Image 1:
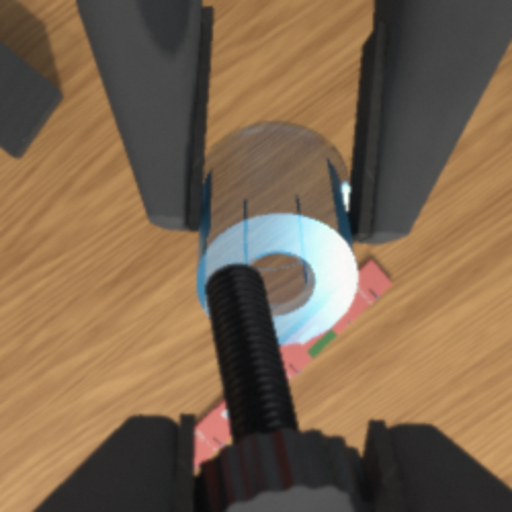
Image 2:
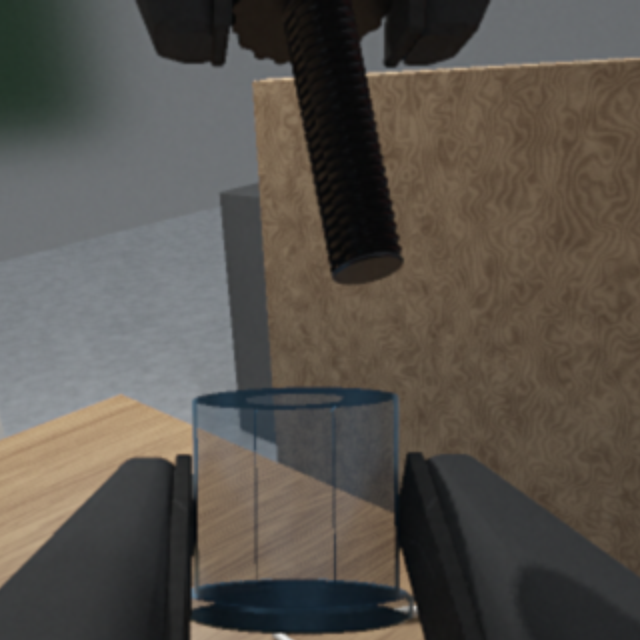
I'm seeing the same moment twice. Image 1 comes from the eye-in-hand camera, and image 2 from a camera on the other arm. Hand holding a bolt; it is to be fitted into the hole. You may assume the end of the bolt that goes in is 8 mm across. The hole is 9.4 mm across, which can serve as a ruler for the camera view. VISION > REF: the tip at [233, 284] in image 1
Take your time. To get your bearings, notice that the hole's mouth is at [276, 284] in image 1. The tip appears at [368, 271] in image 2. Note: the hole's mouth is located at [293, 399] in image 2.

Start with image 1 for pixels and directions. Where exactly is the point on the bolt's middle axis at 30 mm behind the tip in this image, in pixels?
[273, 474]
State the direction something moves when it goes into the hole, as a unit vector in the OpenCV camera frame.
[0.03, -0.73, 0.68]
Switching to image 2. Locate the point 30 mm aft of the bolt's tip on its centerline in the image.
[317, 15]
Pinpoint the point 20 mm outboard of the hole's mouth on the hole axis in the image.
[292, 229]
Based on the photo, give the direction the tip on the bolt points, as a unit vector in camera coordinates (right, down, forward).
[0.16, 0.98, -0.11]
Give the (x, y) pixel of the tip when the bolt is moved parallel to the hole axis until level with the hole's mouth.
[369, 390]
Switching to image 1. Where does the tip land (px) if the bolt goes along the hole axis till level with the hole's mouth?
[233, 230]
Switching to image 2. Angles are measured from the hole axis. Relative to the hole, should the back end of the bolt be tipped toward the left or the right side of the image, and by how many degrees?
Toward the right side, 9.8 degrees
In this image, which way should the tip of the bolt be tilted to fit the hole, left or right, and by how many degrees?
Left, 9.8 degrees
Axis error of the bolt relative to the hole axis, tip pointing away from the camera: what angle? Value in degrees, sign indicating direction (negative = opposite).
-5.2
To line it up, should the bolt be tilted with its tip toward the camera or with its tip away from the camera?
Tilt it 5.2° with its tip away from the camera.
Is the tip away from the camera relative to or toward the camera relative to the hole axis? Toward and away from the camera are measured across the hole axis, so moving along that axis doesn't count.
Toward
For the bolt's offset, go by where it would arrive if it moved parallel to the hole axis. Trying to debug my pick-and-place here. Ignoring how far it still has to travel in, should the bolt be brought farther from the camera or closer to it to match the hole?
Farther
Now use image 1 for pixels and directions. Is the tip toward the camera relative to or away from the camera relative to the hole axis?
Toward
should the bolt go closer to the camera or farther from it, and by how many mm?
farther from the camera, 9.6 mm
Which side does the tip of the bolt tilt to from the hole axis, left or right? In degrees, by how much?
Left, 8.0 degrees
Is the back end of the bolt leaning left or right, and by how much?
Right, 8.0°
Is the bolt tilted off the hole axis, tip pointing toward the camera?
Yes
